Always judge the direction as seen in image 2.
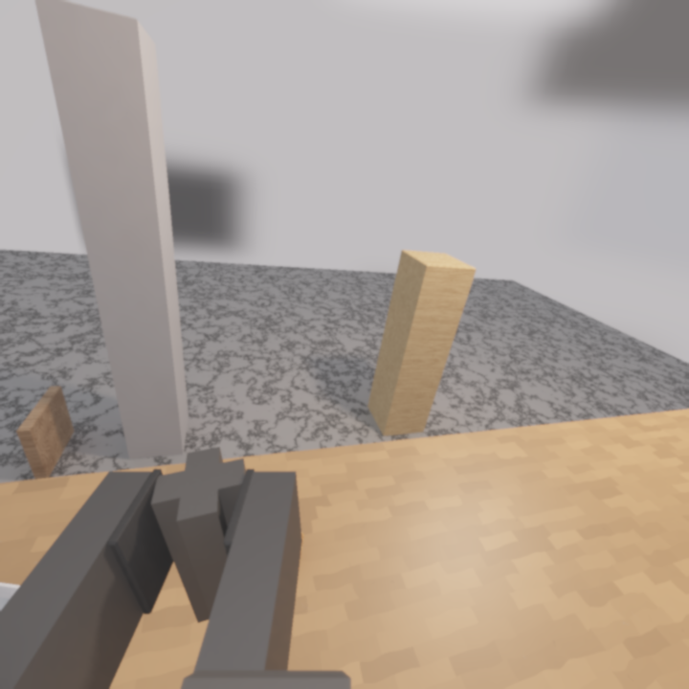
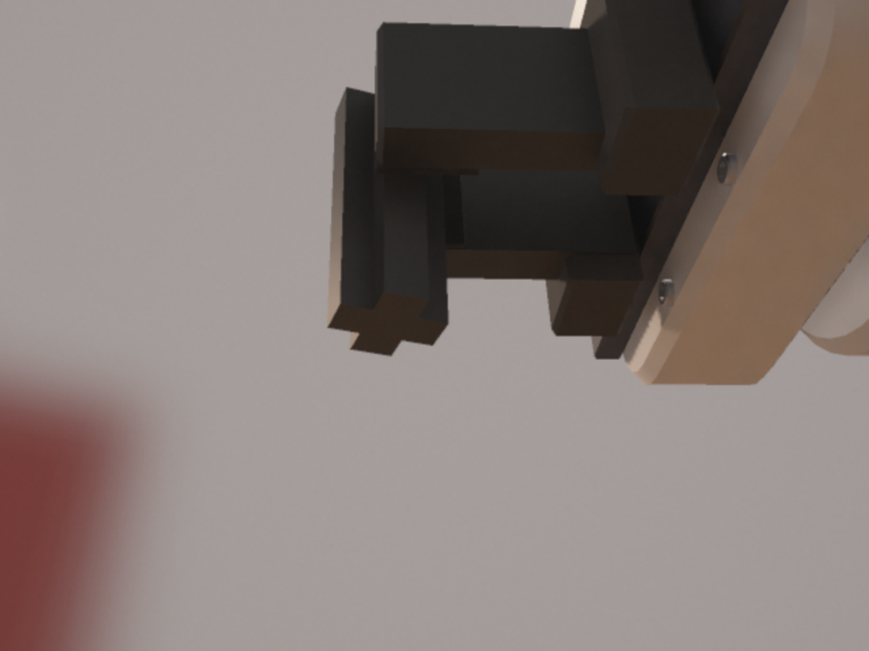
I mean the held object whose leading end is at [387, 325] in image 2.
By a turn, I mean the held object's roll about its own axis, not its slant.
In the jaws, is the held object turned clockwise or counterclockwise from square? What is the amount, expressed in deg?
Clockwise, 16.3 degrees
